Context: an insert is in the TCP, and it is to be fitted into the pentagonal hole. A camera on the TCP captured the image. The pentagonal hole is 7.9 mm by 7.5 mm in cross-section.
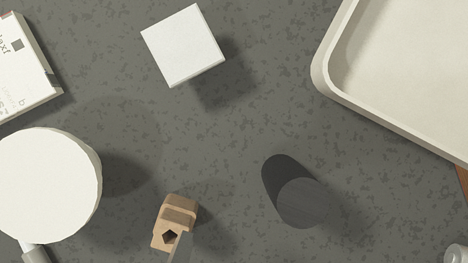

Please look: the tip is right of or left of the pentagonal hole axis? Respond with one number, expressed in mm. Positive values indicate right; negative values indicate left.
6.7
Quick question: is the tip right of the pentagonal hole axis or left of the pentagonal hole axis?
right
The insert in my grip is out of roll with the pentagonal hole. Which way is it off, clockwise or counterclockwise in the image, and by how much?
Counterclockwise, by 17°.
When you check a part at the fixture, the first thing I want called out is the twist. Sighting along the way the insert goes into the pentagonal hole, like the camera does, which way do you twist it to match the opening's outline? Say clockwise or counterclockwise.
clockwise
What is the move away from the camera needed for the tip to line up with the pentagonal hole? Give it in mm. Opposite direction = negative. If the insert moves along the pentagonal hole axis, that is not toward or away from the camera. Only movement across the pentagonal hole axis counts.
14.3
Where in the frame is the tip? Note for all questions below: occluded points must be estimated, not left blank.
(185, 238)
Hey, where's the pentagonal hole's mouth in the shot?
(169, 237)
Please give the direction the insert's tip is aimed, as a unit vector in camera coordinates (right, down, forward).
[-0.02, -0.05, 1.00]
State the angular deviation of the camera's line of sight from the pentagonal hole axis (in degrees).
19 degrees
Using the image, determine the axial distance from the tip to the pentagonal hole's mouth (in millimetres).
37.2 mm
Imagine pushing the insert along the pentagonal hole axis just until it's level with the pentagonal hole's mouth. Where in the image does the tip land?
(191, 213)
